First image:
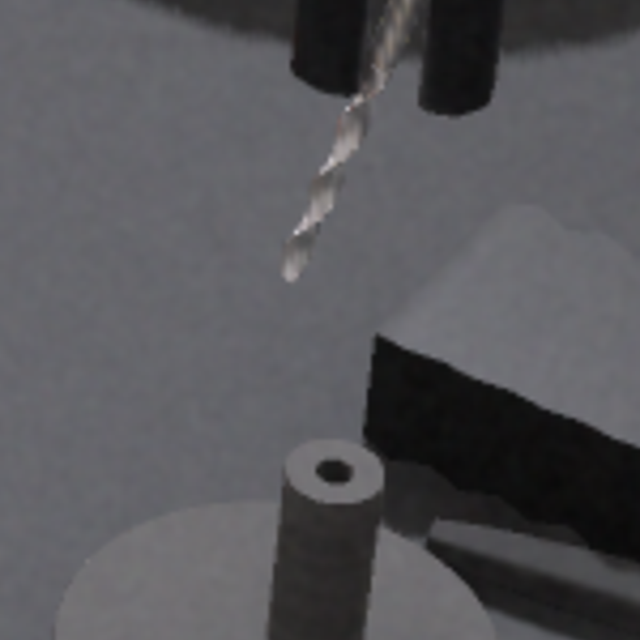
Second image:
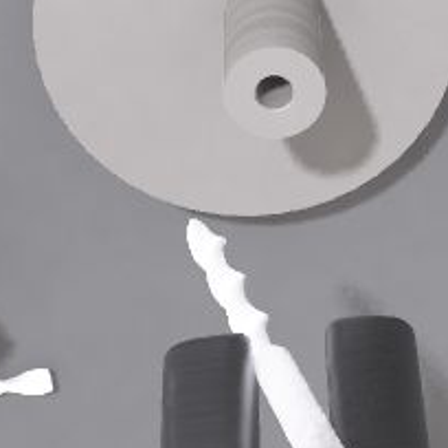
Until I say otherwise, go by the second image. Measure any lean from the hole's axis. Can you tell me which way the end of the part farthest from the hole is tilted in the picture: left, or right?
Right

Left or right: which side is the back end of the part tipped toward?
Right

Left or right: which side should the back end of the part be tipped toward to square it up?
Left

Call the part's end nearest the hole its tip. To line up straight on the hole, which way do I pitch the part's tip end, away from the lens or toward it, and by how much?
Toward the lens, 8.0°

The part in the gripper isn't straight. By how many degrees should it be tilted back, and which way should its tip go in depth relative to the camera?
8.0°, tip toward the camera

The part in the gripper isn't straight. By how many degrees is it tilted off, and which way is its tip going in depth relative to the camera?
8.0°, tip away from the camera

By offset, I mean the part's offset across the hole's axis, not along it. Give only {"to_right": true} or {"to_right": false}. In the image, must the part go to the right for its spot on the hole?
{"to_right": true}

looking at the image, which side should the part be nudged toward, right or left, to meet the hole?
right

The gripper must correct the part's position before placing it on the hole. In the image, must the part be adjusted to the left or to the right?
To the right

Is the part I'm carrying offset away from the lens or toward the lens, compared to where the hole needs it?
It's offset away from the lens.
